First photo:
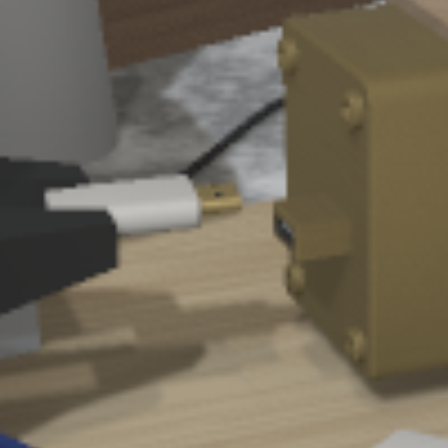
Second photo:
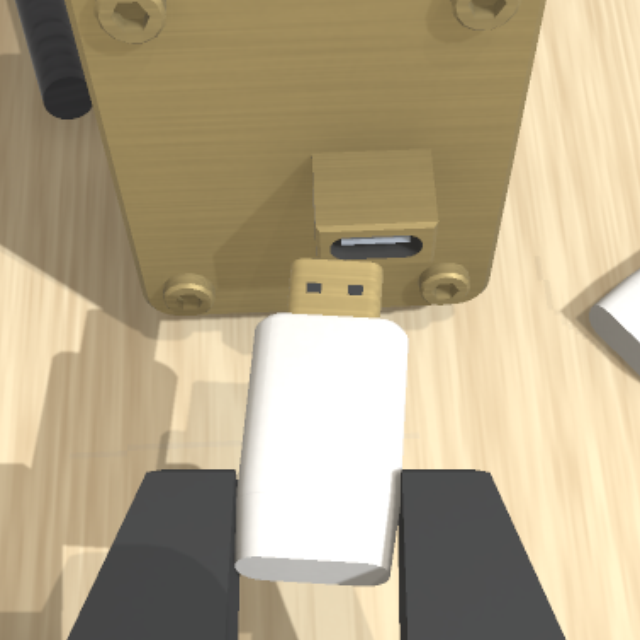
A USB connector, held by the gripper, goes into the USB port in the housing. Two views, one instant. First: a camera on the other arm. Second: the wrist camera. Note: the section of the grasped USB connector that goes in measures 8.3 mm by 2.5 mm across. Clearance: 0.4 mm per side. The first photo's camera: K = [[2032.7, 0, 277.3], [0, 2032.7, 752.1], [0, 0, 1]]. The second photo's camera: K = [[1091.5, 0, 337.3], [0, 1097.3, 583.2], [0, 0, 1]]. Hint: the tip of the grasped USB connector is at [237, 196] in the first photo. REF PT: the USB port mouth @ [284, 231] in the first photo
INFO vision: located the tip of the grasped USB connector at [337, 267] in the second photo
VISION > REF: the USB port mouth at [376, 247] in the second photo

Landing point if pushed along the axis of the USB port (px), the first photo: [274, 190]
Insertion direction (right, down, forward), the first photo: [0.94, -0.22, 0.25]
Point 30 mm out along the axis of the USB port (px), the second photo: [398, 531]
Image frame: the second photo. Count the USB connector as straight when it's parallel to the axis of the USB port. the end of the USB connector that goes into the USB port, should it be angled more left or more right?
left
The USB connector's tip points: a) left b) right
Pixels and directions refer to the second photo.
b
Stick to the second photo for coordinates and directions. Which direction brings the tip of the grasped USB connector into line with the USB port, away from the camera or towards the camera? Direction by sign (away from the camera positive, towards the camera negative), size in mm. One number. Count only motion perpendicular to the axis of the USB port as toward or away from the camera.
5
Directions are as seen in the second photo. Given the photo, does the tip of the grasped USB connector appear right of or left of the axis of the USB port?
Left
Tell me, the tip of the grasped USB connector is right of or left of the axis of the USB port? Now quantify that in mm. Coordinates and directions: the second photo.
4 mm left
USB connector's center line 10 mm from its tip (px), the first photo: [174, 203]
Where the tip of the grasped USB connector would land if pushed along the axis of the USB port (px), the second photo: [333, 212]
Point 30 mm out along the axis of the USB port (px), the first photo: [100, 261]
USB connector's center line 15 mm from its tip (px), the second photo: [325, 412]
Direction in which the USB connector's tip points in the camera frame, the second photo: [0.07, -0.92, 0.38]
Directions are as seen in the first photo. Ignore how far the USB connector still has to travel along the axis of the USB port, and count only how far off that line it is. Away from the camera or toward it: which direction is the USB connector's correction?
Toward the camera.
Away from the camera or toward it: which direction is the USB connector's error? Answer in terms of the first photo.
Away from the camera.
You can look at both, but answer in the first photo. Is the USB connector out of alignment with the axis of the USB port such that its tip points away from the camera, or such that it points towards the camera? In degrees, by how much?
6° towards
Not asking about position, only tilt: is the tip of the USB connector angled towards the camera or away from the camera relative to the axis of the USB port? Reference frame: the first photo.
Towards
